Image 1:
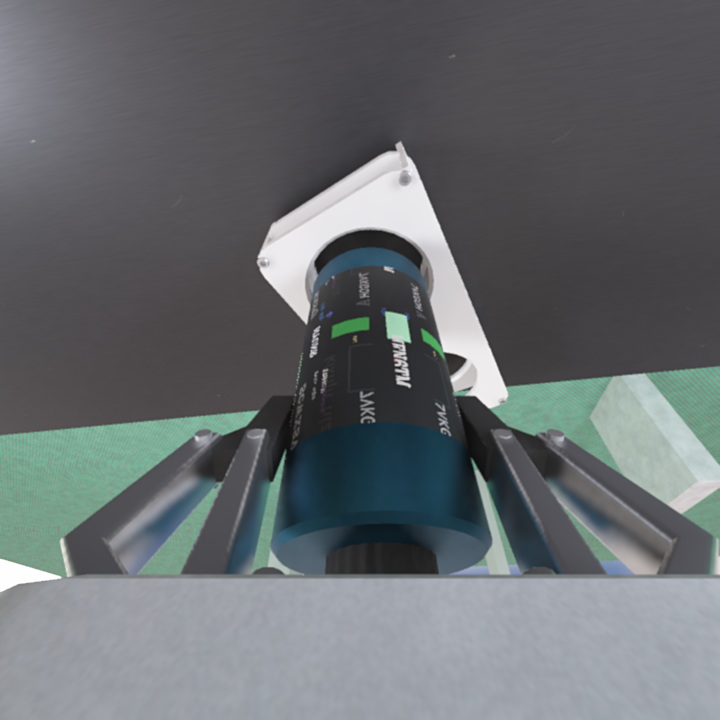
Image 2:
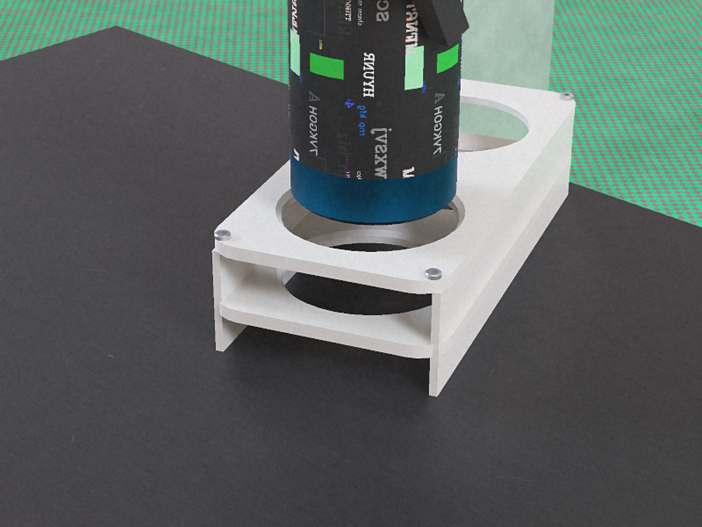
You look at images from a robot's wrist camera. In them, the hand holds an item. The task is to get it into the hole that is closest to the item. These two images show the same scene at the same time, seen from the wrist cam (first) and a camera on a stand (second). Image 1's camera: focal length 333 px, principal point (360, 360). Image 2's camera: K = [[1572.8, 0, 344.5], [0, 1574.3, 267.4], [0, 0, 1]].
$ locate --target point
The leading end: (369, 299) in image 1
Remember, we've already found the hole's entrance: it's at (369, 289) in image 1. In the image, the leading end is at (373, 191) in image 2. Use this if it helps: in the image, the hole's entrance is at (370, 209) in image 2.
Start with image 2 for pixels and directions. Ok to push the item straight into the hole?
Yes. It's lined up and straight, so slide it straight in.
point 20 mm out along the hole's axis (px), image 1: (370, 312)
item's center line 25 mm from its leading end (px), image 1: (370, 329)
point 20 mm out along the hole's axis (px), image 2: (370, 159)
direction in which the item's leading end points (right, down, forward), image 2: [0.00, 0.89, 0.46]
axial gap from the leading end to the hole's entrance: 6.6 mm
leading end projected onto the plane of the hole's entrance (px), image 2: (373, 208)
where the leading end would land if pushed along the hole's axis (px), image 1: (369, 292)
